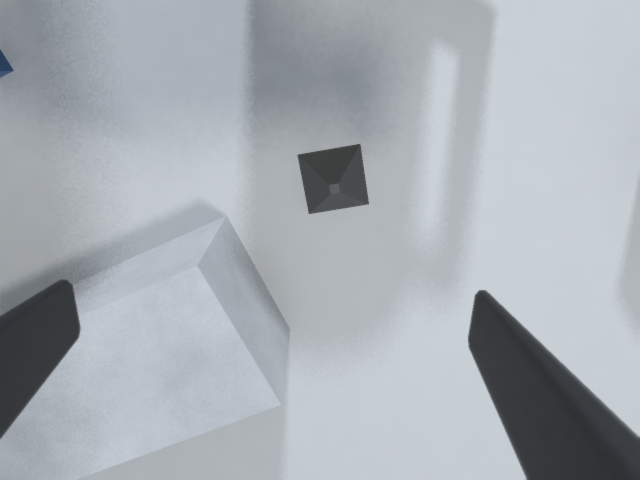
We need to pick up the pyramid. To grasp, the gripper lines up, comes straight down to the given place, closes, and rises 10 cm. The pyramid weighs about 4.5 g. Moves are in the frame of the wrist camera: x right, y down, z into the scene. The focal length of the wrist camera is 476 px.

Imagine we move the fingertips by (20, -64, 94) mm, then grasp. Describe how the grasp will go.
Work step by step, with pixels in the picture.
Open fingertips: (235, 126) and (447, 131)
Their height above the table: 11 mm
Way in: clear.
Between the pads: nothing. They close 11 mm to the side of it.
Answer: The fingers miss it, and close on air.

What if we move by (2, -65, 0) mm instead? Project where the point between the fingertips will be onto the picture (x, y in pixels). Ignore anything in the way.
(283, 26)

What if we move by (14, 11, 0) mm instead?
(337, 359)

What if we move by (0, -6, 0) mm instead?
(274, 284)

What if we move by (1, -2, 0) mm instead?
(280, 304)

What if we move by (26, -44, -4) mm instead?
(391, 114)

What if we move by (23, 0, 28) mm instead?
(363, 297)

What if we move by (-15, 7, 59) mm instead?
(247, 306)

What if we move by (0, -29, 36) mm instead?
(285, 199)
